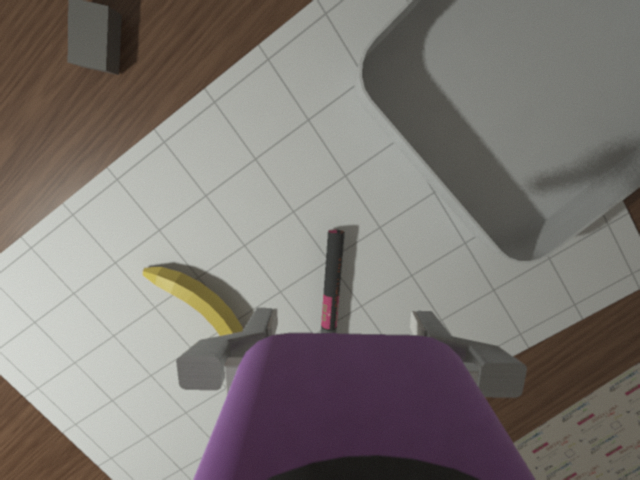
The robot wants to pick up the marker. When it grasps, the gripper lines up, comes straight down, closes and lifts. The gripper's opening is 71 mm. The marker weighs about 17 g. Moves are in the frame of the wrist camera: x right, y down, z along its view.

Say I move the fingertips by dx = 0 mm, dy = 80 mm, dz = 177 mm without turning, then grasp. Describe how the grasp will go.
It's held firmly, and lifts cleanly.

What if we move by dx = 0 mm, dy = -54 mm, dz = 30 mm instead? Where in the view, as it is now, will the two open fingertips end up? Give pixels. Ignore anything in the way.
(283, 219) and (397, 221)

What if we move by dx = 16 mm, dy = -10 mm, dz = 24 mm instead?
(308, 290) and (426, 292)
